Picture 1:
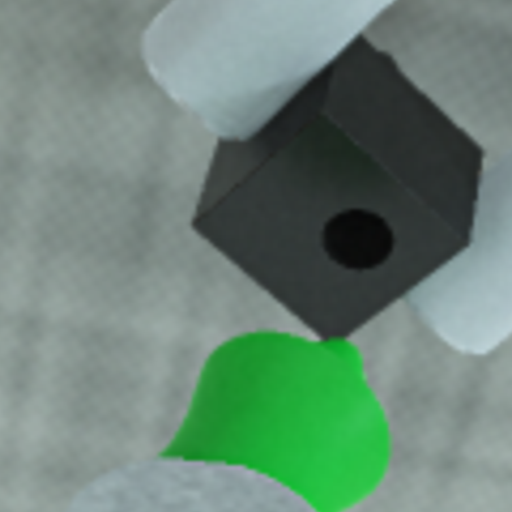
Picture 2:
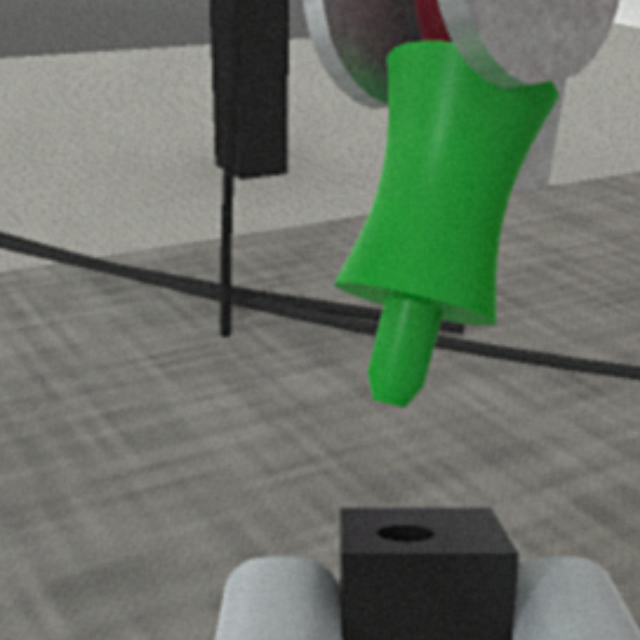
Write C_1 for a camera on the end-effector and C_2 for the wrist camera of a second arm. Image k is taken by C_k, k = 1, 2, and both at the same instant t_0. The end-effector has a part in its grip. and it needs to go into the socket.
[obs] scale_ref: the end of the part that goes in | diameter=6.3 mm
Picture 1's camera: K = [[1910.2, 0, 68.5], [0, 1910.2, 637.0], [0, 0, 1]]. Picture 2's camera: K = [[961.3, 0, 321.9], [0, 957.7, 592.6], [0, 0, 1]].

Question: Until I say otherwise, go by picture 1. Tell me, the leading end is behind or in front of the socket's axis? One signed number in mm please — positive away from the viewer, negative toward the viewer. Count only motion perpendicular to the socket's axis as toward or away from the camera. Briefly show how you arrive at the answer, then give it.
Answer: Picture 1: leading end at (342, 357), socket at (357, 239)
Picture 2: leading end at (389, 404), socket at (405, 533)
Let g be the gap along the axis, d the offset away from picture 1's camera, and s the offset to the right in picture 1
s ≈ 0.9 mm
In picture 1 it looks 10.0 mm out along the axis: 0.57 g + 0.82 d = 10.0
In picture 2 it looks 13.9 mm out along the axis: 0.95 g + 0.23 d - 0.19 s = 13.9
Solving: g = 14.3 mm, d = 2.3 mm
=> +2.3

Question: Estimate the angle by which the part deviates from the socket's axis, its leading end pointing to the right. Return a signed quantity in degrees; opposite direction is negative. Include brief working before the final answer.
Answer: Leading end at (342, 357)
10 mm back along its center line: (294, 419)
If it were straight, that would be at (327, 430)
The difference has a component of 34.4 px to the left
At about 12.04 px/mm, that's 34.4 / 12.04 = 2.9 mm
Its back end leans asin(2.9 / 10) = 17° that way, so its leading end points to the right
=> +17

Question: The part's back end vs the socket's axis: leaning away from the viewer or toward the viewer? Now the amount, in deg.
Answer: 1° toward

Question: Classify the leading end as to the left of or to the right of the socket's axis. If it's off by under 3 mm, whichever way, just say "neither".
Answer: neither
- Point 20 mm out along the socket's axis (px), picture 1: (328, 375)
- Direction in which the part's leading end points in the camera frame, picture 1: [0.49, -0.61, 0.62]
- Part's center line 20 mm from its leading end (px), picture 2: (437, 214)
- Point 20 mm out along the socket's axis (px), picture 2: (411, 350)
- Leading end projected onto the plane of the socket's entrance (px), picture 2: (386, 529)
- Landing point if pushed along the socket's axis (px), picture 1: (362, 262)

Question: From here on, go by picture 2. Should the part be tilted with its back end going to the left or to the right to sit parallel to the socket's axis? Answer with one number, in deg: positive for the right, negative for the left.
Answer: -13

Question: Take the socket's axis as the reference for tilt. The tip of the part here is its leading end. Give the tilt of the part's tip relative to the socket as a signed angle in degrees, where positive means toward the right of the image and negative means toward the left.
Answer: -13°
